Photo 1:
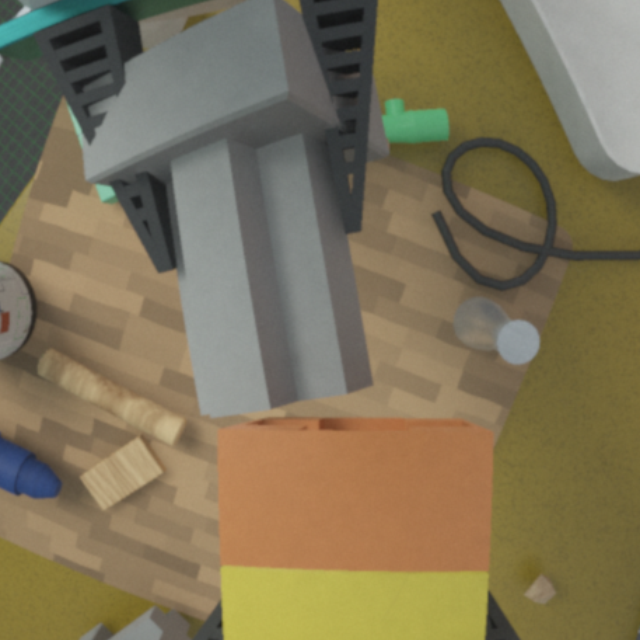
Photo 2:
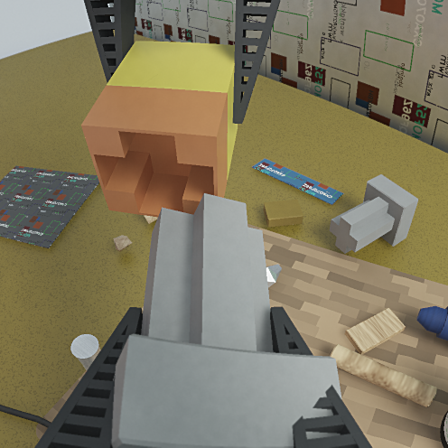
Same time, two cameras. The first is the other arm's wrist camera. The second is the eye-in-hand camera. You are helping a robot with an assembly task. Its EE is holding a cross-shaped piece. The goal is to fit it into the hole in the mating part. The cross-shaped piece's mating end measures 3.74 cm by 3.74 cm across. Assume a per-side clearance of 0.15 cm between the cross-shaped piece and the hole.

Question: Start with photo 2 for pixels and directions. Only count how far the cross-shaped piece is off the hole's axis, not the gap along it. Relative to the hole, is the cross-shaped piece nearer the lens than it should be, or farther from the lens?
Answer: Farther

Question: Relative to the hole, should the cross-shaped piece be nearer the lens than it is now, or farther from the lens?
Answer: Nearer
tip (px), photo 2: (206,231)
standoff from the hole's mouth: 4 mm
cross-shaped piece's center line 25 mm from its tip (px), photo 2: (206,291)

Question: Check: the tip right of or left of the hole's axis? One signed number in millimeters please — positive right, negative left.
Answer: +23

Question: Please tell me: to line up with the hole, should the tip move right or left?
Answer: left
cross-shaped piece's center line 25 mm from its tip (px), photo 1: (266,291)
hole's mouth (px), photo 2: (154,179)
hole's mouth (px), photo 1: (360,423)
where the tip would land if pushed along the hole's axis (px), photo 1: (285,416)
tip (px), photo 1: (285,400)
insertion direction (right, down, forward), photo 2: [0.17, -0.72, 0.67]
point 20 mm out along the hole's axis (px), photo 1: (360,316)

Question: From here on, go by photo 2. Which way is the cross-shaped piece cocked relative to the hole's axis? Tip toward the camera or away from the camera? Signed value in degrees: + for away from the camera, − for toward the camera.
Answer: +6

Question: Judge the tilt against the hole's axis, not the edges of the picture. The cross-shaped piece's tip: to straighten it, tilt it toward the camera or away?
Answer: Toward, by 6°.

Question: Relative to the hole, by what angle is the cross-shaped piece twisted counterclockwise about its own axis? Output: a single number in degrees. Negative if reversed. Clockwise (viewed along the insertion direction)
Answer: -21
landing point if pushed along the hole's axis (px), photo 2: (208,223)

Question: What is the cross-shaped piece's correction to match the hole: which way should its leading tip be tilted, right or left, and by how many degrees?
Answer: Right, 9 degrees

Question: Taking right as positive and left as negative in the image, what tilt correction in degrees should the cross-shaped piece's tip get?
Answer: 9°

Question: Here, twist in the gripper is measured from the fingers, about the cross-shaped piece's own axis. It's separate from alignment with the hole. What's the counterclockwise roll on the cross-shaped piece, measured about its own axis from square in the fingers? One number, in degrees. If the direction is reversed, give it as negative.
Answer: -20
